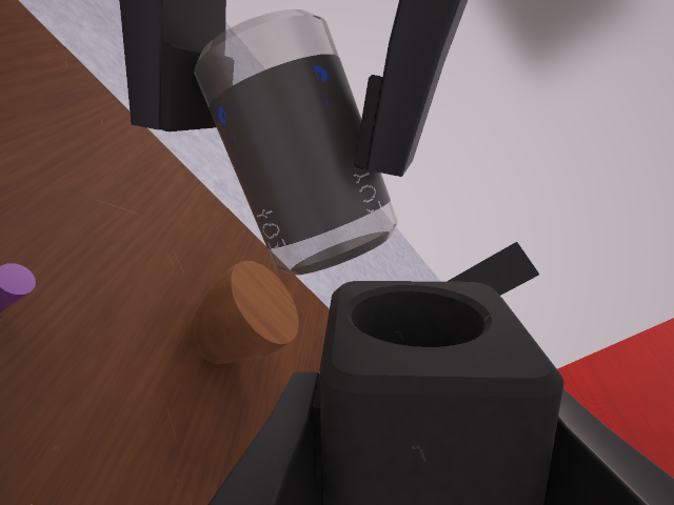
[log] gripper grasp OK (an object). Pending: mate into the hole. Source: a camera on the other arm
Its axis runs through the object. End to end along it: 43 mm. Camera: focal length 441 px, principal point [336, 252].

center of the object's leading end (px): [339, 252]
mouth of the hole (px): [416, 311]
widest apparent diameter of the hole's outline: 134 px
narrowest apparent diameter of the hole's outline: 56 px
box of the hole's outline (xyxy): [351, 287, 484, 343]
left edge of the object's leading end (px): [290, 269]
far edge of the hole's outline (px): [412, 286]
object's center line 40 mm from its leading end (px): [263, 54]
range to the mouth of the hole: 9.6 cm
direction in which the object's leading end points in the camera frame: [0.36, 0.92, 0.17]
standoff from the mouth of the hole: 13.5 mm
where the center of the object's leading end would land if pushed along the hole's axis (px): [340, 313]
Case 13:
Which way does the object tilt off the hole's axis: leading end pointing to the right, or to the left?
right
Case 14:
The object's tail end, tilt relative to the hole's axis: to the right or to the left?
left
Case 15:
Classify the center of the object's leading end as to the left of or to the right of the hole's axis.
left
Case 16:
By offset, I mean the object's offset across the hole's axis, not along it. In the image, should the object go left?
No
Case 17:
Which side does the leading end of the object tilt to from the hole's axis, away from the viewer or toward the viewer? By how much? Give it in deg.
toward, 4.6°
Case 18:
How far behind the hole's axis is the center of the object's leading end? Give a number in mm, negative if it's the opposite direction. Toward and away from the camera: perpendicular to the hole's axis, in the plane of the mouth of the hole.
-2.3
